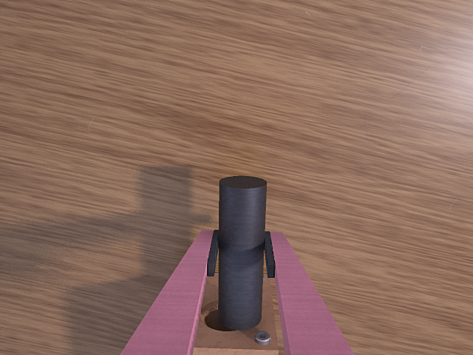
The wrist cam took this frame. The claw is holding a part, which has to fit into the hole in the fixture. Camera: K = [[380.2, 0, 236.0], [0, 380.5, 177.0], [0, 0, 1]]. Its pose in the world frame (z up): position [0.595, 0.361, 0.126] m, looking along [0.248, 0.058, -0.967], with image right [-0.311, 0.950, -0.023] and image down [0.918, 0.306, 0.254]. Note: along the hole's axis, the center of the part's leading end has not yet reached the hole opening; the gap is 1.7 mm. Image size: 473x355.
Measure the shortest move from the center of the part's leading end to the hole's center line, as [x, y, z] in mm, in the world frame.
[1.6, -5.1, -3.6]
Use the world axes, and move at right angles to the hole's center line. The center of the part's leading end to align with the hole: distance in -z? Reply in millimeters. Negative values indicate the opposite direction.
4
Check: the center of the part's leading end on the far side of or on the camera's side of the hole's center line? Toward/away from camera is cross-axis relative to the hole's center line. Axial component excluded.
camera's side
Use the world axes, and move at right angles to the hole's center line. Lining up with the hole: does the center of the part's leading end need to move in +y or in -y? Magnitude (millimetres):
-y, 5 mm
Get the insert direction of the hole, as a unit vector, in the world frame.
[0.96, 0.29, 0.00]
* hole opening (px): (226, 314)
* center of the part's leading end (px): (239, 316)
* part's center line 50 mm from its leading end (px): (242, 196)
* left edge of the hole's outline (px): (204, 313)
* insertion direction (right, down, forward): [-0.02, 0.97, 0.25]
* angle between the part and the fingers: 90 degrees
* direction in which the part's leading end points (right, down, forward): [-0.02, 0.97, 0.25]
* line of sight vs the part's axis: 55 degrees
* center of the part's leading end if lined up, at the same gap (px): (226, 310)
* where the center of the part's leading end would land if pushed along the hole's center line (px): (239, 319)
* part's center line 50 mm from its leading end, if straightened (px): (242, 196)
